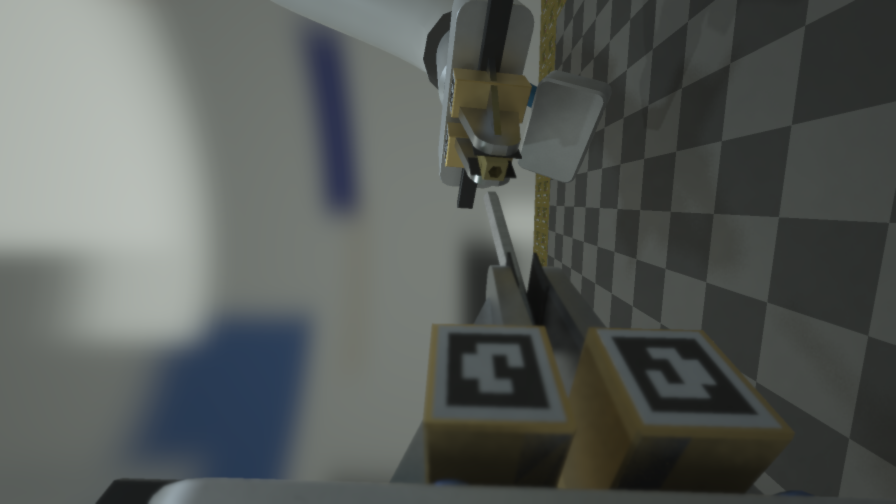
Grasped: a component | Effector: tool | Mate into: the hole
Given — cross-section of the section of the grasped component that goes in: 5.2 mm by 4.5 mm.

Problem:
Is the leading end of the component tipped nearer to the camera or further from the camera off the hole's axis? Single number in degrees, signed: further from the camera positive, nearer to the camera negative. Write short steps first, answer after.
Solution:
If it were straight, the component would be seen about 36° from end-on
It's seen about 39° from end-on
Its back end leans 39 - 36 = 3° further from the camera, so its leading end points nearer to the camera
Final answer: -3
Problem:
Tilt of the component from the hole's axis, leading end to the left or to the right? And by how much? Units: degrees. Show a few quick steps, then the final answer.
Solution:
Leading end at x=490, y=196
20 mm back along its center line: x=501, y=236
If it were straight, that would be at x=499, y=234
The difference has a component of 1.3 px to the right
At about 3.34 px/mm, that's 1.3 / 3.34 = 0.4 mm
Its back end leans asin(0.4 / 20) = 1° that way, so its leading end points to the left
Final answer: left, 1°
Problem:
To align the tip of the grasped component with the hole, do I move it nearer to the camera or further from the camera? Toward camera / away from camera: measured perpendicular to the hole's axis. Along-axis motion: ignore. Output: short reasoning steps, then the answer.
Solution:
Leading end at x=490, y=196, hole at x=495, y=172
Gap along the axis ≈ 23.0 mm
Pushed straight in, it lands at x=482, y=162
Its miss has a component of 12.5 px nearer to the camera
Scale that way ≈ 2.19 px/mm
Offset = 12.5 / 2.19 = 5.7 mm
Final answer: further
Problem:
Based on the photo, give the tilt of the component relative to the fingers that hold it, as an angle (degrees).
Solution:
17°
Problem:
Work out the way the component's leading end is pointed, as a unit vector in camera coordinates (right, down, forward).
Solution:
[-0.08, -0.72, 0.69]
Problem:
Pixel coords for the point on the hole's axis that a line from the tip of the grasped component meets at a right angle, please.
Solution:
x=504, y=206
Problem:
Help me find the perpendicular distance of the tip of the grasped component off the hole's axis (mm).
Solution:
6.9 mm
